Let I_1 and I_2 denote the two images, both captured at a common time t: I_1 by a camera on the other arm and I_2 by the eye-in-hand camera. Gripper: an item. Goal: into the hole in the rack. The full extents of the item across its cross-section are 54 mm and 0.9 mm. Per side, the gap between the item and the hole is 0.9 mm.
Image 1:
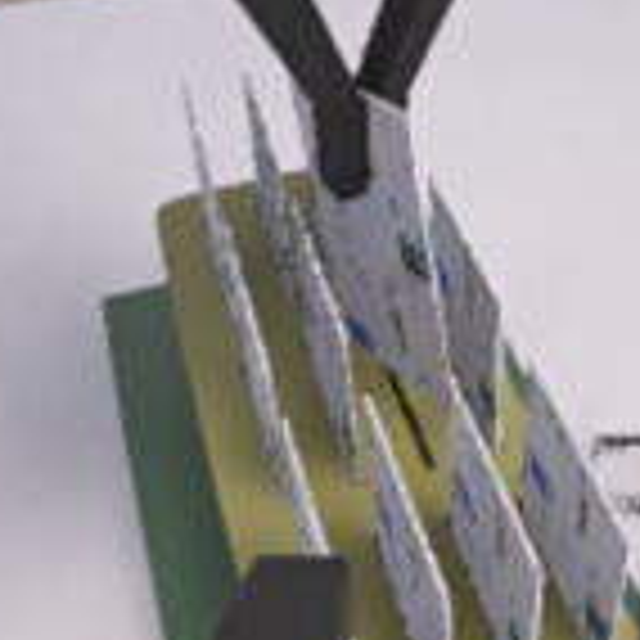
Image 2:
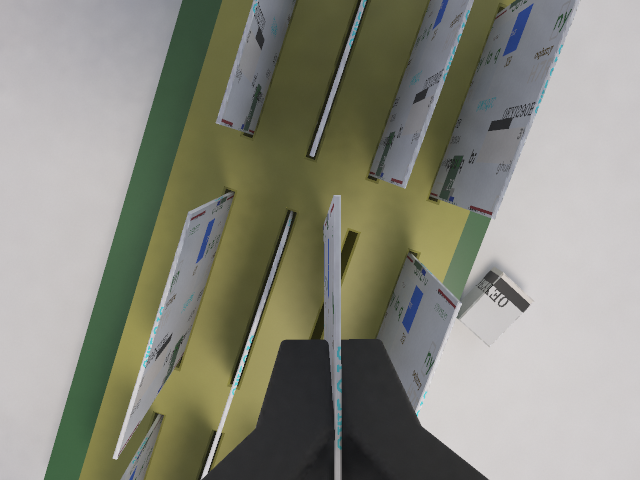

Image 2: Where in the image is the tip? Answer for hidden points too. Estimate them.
(325, 319)
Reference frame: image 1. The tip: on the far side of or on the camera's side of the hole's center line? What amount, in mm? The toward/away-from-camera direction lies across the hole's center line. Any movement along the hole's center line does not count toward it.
far side, 2.3 mm
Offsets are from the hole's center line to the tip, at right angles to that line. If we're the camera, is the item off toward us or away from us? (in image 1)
away from us
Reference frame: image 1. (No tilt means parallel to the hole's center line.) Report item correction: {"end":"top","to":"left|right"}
{"end":"top","to":"right"}
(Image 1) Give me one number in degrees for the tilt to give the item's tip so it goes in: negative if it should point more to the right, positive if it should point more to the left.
+5.7°
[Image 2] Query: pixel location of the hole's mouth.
(322, 320)
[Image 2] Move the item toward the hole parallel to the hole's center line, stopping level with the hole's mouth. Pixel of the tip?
(324, 313)
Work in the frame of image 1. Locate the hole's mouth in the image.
(399, 392)
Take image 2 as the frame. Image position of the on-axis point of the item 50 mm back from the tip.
(330, 352)
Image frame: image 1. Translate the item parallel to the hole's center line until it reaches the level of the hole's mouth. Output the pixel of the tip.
(397, 387)
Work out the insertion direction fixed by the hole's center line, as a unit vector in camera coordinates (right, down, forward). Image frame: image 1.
[0.00, 0.70, 0.71]
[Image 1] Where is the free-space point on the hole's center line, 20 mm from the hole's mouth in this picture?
(396, 341)
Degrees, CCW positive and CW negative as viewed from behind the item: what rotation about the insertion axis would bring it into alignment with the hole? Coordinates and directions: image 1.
-18.9°
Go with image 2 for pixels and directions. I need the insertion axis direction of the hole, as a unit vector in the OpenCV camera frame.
[-0.02, -0.16, 0.99]
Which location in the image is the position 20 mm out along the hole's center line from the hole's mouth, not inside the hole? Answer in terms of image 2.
(323, 343)
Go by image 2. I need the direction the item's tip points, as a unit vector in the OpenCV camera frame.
[-0.01, 0.02, 1.00]
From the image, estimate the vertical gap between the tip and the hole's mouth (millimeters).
6.1 mm
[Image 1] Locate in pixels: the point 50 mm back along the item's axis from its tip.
(366, 214)
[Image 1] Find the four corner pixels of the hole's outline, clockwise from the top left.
(367, 326), (376, 324), (436, 466), (426, 469)
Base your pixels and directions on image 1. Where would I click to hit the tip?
(396, 371)
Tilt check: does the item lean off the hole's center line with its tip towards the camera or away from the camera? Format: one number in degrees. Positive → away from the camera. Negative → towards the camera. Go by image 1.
-8.1
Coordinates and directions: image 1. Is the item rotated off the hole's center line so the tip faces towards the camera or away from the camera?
towards
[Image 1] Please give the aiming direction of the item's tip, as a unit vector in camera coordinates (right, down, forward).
[0.11, 0.79, 0.61]
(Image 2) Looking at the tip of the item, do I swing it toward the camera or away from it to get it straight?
Toward
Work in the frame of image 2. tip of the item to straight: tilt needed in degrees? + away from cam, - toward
-9.9°
